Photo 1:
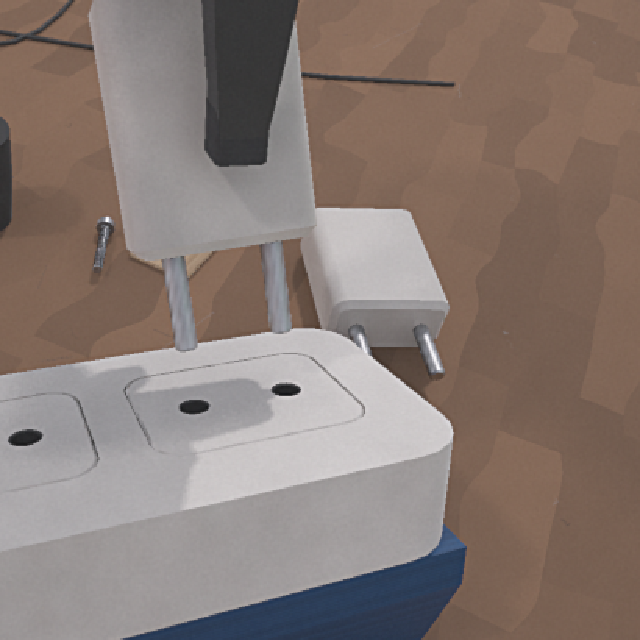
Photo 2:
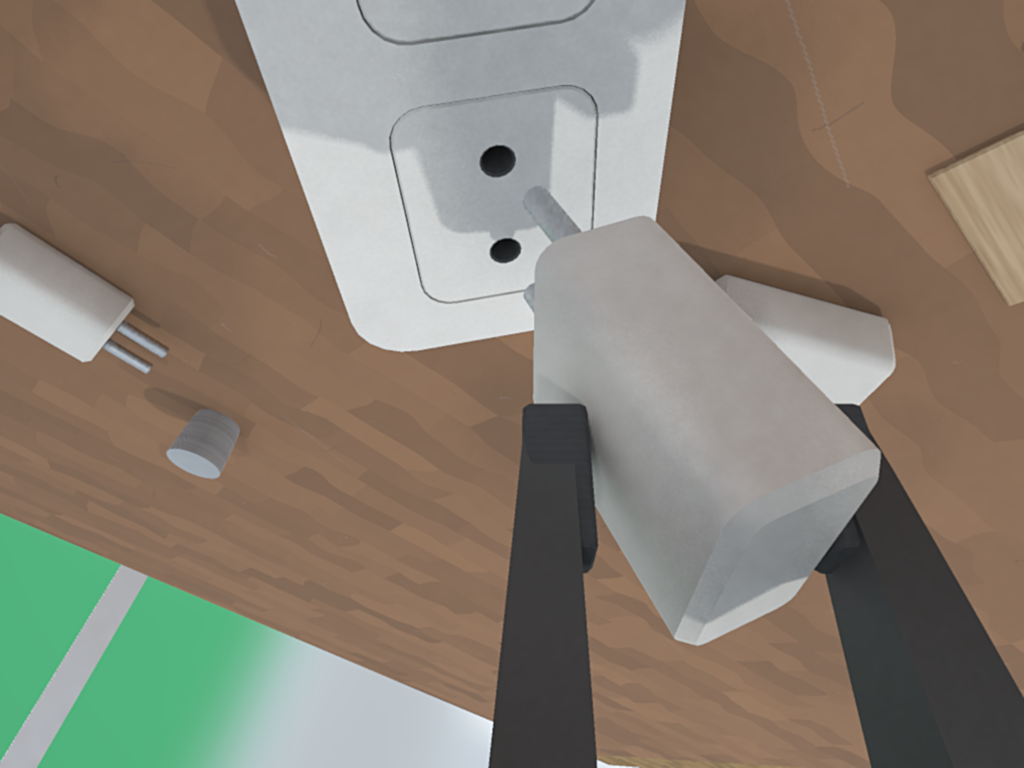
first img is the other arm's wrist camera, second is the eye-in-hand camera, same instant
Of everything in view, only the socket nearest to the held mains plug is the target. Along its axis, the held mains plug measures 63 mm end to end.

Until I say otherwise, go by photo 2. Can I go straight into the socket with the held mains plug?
No. Tilt the held mains plug's back end 13.5 degrees to the left, pivoting on its tip. Twist it 3.2 degrees anticlockwise, as seen from its back end. Shift the held mains plug 0.0034 m to the left and 0.0009 m nearer to the camera. Then push it straight in.
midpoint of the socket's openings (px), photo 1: (240, 398)
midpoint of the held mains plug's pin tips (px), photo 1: (235, 340)
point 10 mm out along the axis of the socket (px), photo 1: (239, 351)
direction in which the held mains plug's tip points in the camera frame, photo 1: [0.13, 0.96, 0.24]
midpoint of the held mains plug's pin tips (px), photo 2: (533, 246)
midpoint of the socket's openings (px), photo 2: (501, 209)
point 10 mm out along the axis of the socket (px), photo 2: (512, 246)
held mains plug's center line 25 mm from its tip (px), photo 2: (607, 345)
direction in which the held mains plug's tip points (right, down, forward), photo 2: [-0.40, -0.69, 0.61]
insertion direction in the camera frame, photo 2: [-0.18, -0.77, 0.61]
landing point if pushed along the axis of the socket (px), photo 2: (521, 207)
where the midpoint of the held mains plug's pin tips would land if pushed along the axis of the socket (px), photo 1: (236, 390)
